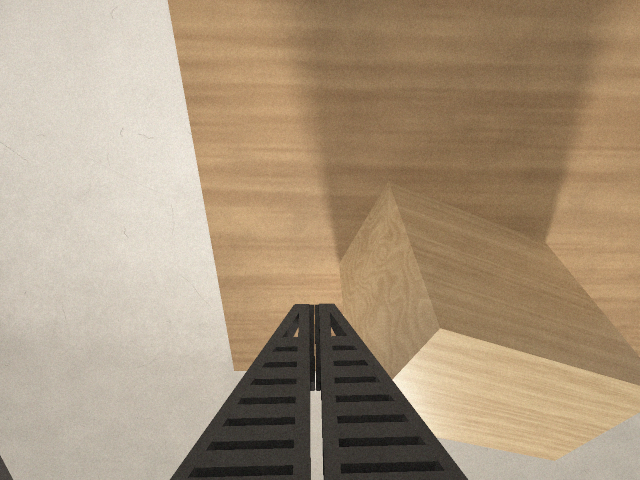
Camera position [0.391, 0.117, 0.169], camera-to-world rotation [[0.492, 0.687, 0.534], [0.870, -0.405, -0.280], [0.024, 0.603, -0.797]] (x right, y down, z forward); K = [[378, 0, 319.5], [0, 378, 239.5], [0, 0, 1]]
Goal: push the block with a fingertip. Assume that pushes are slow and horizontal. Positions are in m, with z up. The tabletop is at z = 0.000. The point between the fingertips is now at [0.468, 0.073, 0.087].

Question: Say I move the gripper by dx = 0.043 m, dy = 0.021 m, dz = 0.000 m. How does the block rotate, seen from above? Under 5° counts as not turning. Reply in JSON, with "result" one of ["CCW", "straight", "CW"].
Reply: {"result": "straight"}

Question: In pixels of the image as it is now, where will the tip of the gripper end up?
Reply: [425, 359]

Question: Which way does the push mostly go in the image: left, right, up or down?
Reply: right
